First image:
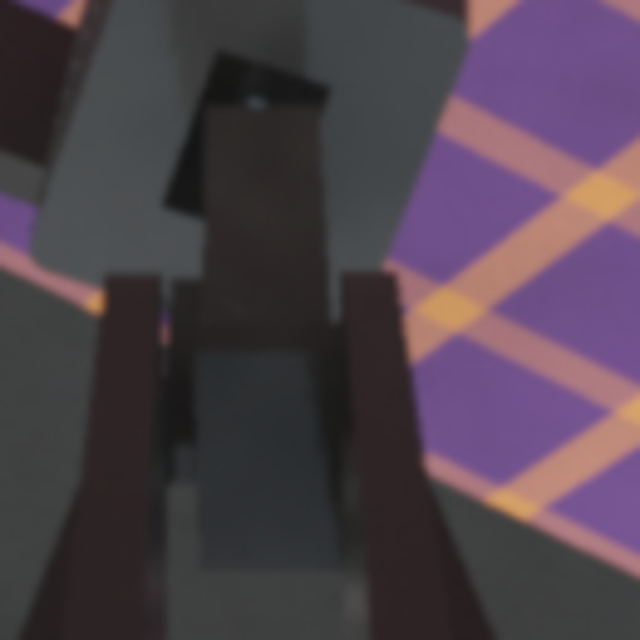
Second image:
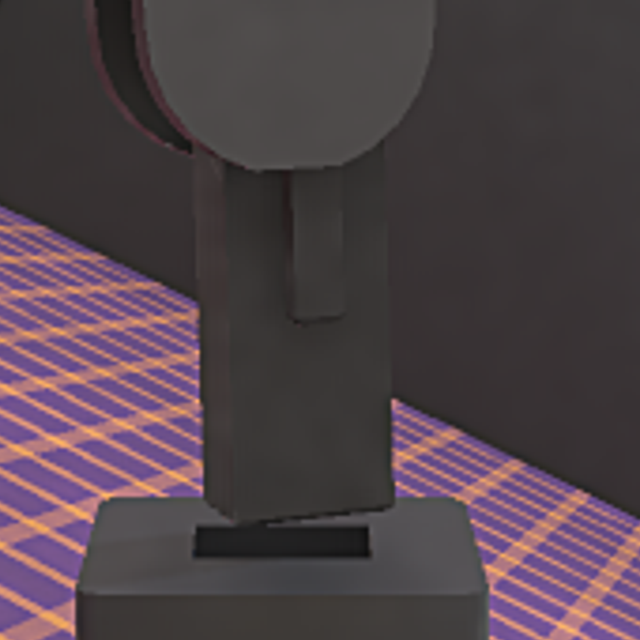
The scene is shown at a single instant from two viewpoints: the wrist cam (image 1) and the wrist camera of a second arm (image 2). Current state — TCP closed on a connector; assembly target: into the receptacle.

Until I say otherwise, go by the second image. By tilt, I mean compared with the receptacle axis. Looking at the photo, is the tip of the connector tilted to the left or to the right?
To the right.
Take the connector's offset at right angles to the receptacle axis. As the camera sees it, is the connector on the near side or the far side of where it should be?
the far side
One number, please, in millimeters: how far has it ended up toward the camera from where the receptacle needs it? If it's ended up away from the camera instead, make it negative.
-1.1 mm
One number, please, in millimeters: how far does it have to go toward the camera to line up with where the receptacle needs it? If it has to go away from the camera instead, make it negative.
+1.1 mm
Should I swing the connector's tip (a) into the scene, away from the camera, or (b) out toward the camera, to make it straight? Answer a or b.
a
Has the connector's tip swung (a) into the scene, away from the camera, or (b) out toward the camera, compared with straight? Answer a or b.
b
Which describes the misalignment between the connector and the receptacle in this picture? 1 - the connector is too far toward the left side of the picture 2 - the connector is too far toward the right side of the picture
2
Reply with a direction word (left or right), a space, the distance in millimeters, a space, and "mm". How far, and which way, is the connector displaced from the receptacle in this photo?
right 0.8 mm
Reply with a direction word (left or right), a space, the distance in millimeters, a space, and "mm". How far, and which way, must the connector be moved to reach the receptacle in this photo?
left 0.8 mm
